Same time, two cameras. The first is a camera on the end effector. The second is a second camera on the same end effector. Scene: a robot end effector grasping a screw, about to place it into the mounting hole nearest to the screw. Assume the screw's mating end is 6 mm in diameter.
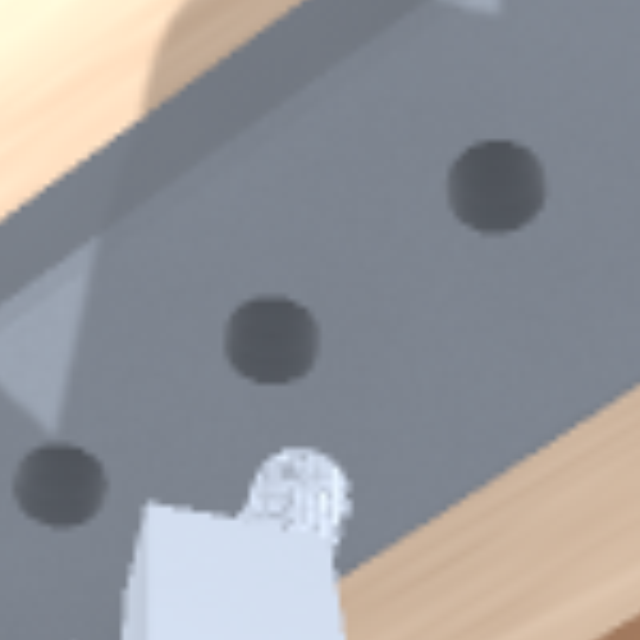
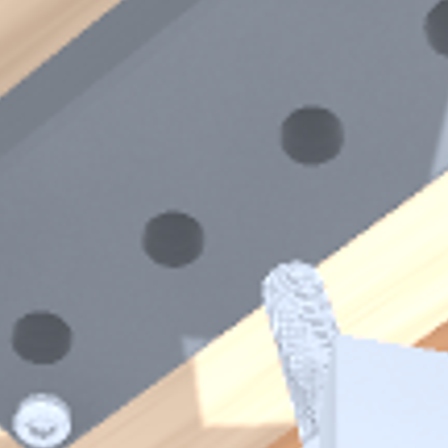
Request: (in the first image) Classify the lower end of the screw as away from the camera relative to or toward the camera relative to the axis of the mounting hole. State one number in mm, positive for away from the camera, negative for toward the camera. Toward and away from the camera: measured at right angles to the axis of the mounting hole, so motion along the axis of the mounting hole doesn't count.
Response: -2.6

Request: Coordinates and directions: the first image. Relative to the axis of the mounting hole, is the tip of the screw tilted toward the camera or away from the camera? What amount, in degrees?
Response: Can't tell exactly from this view: somewhere between 8.0 deg toward and 21.0 deg away. I'd look again from closer, or from another side.

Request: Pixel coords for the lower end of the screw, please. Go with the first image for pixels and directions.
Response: [303, 491]

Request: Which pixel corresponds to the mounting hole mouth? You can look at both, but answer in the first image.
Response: [271, 341]

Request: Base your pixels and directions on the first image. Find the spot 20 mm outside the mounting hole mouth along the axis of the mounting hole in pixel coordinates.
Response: [262, 482]

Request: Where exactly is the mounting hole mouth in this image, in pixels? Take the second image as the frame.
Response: [311, 136]

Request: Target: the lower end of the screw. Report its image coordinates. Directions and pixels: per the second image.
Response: [292, 287]

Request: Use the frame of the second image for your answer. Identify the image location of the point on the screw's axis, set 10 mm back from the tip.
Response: [311, 351]

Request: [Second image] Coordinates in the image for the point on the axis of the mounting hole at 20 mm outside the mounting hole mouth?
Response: [317, 234]

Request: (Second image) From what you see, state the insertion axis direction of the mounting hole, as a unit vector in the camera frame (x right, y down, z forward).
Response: [-0.06, -0.44, 0.90]

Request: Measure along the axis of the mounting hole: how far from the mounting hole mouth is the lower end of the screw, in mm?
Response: 25.3 mm

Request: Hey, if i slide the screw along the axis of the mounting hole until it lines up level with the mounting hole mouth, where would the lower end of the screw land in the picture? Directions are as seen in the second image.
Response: [287, 157]

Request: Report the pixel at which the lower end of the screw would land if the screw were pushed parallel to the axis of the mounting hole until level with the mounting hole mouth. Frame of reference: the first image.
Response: [309, 309]

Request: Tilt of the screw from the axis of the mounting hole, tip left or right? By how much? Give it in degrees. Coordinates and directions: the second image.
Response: 8.9 deg left

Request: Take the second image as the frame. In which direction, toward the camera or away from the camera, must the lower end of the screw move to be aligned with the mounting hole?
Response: toward

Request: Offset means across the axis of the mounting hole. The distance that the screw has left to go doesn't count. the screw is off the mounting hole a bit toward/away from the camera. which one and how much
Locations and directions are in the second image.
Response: away, 2.4 mm
